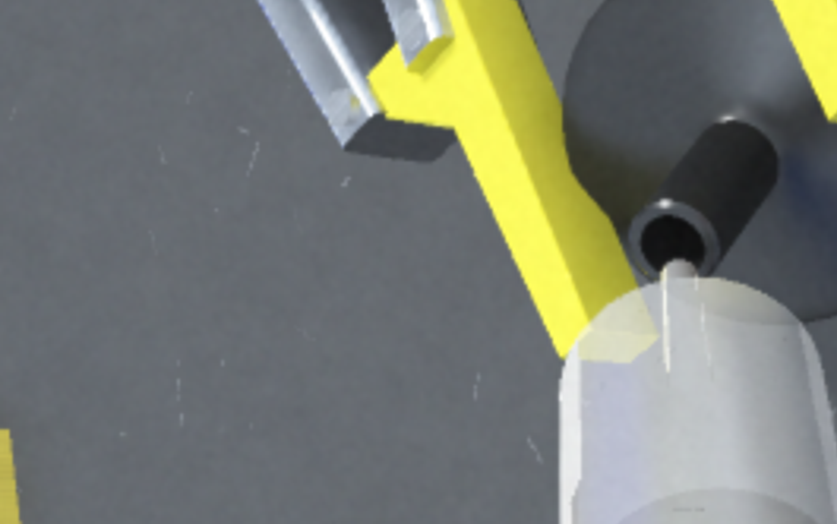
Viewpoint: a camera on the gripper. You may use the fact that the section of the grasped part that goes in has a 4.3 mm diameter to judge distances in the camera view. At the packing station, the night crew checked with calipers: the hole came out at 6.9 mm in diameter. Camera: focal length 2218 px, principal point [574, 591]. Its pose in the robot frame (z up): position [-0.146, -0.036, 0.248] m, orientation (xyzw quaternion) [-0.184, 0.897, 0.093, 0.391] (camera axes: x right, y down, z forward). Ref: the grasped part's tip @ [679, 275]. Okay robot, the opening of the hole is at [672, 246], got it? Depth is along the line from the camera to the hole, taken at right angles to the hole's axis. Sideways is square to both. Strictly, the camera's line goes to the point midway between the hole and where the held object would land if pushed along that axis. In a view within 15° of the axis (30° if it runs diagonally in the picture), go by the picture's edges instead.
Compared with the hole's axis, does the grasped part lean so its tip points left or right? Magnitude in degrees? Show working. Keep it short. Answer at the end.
Tip at [679, 275]
30 mm back along its center line: [696, 438]
If it were straight, that would be at [568, 426]
The difference has a component of 108.9 px right
At about 11.28 px/mm, that's 108.9 / 11.28 = 9.7 mm
Its rear end leans asin(9.7 / 30) = 19° that way, so its tip points left
=> left, 19°
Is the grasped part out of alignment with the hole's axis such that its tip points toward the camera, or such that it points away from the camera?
away
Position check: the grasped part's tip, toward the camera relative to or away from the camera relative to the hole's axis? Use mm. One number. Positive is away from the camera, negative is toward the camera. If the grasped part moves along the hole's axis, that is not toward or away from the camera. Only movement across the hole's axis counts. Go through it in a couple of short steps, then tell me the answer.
Tip at [679, 275], hole at [672, 246]
Gap along the axis ≈ 2.6 mm
Pushed straight in, it lands at [687, 263]
Its miss has a component of 4.4 px away from the camera
Scale that way ≈ 8.5 px/mm
Offset = 4.4 / 8.5 = 0.5 mm
=> 0.5
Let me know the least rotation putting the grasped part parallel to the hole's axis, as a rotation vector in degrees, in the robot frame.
[2, 20, -8]
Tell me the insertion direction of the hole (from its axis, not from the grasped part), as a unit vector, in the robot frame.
[0.49, -0.37, -0.79]
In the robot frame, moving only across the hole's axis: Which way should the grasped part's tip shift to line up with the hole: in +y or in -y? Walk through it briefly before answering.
Move right ≈ -2.2 mm, along [-0.71, 0.36, -0.61]
Move away from the camera ≈ -0.5 mm, along [0.51, 0.86, -0.08]
y: -2.2 × 0.36 + -0.5 × 0.86 = -1.2 mm
=> -y
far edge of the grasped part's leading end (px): [670, 288]
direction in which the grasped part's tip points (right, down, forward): [-0.01, -0.59, 0.80]
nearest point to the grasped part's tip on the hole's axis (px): [663, 258]
